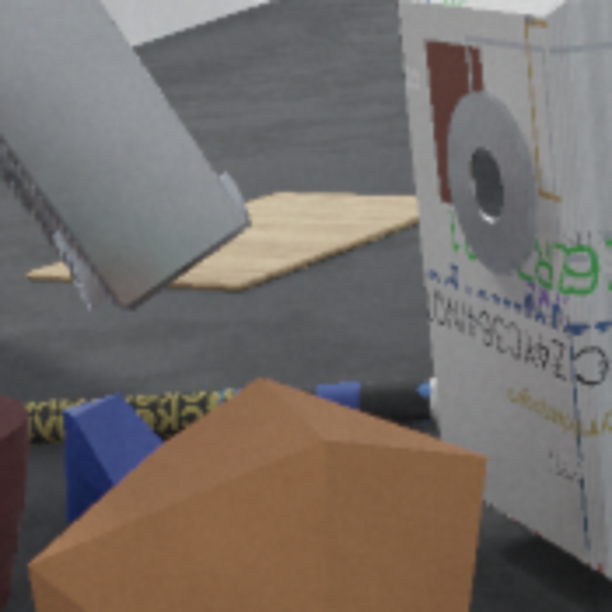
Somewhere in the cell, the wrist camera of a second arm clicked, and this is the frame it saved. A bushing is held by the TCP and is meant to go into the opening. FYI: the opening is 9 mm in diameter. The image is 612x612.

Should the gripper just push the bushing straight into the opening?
Not yet. Swing the bushing's tail end 14 degrees up in the image and 8 degrees towards the camera, pivoting on its tip. Shift the bushing 0.3 cm down in the image. Then slide it straight in.
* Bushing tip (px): [238, 200]
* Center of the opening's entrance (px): [486, 184]
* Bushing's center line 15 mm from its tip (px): [115, 253]
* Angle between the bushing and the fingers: 79 degrees
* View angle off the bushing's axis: 81 degrees
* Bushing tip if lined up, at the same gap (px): [241, 224]
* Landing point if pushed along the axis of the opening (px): [484, 162]
